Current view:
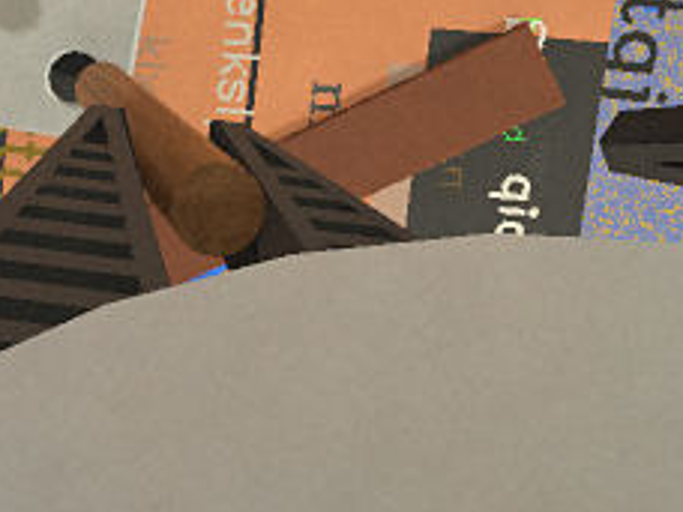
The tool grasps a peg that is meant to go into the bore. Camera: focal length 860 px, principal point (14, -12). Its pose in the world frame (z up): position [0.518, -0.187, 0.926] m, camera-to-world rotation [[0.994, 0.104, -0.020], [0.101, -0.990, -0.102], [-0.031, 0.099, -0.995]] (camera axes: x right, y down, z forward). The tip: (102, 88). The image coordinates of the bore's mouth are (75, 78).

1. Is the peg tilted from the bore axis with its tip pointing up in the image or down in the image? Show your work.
Tip at (102, 88)
50 mm back along its center line: (160, 149)
If it were straight, that would be at (125, 159)
The difference has a component of 10.2 px up in the image
At about 6.44 px/mm, that's 10.2 / 6.44 = 1.6 mm
Its tail end leans asin(1.6 / 50) = 2° that way, so its tip points down in the image
Answer: Down
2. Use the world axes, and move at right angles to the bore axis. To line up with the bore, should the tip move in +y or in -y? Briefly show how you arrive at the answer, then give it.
Move right ≈ -5.1 mm, along [0.99, 0.10, 0.00]
Move down in the image ≈ 0.7 mm, along [0.10, -0.99, 0.00]
y: -5.1 × 0.1 + 0.7 × -0.99 = -1.2 mm
Answer: -y
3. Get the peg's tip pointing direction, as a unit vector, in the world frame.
[-0.10, -0.04, -0.99]
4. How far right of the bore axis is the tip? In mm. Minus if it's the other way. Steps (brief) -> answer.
Tip at (102, 88), bore at (75, 78)
Gap along the axis ≈ 13.7 mm
Pushed straight in, it lands at (97, 75)
Its miss has a component of 22.7 px right
Scale that way ≈ 4.45 px/mm
Offset = 22.7 / 4.45 = 5.1 mm
Answer: 5.1
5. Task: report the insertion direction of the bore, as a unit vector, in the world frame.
[0.00, 0.00, -1.00]
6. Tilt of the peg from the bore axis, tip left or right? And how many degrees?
Left, 6°
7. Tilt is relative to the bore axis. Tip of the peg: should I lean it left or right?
Right.
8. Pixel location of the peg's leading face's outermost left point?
(75, 88)
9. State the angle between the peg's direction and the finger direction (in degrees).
11°
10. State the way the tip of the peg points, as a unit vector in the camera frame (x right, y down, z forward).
[-0.07, -0.07, 0.99]
